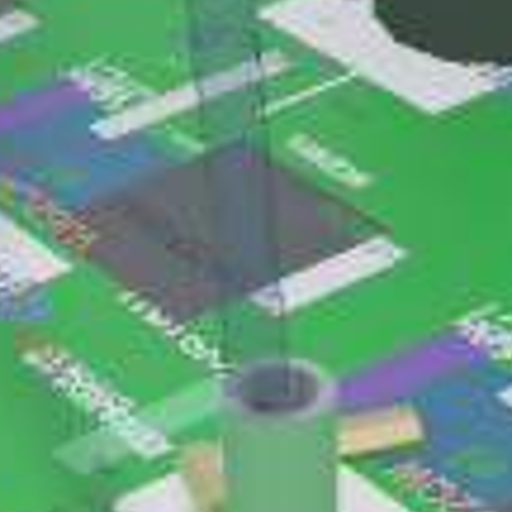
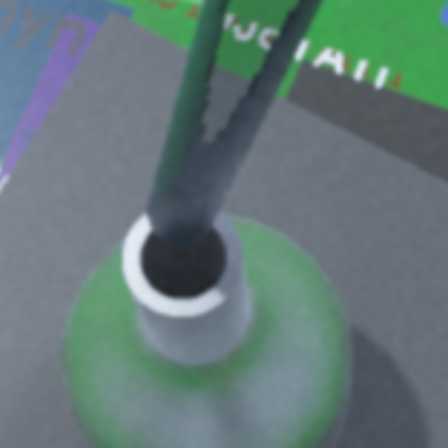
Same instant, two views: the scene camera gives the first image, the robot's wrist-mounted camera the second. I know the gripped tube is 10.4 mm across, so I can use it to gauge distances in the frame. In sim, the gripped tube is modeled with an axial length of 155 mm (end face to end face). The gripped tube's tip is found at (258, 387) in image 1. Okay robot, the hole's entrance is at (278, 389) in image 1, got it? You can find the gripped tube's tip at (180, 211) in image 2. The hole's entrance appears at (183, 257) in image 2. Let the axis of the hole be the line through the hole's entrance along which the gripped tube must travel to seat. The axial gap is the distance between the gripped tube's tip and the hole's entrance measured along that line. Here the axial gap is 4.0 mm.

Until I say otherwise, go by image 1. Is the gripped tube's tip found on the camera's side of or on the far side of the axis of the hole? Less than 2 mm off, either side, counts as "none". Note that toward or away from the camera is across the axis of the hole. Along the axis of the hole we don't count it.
Camera's side

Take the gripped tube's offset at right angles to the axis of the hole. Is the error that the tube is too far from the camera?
No

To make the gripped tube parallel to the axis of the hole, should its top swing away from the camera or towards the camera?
Towards

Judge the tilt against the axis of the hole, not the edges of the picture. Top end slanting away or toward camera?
away
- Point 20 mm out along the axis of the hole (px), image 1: (274, 282)
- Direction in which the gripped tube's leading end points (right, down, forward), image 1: [0.13, 0.91, 0.38]
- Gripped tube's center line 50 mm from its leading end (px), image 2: (211, 131)
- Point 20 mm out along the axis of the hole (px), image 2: (173, 215)
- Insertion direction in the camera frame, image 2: [0.11, 0.19, 0.98]
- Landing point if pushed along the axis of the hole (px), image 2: (182, 220)
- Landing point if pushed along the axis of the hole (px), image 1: (259, 409)
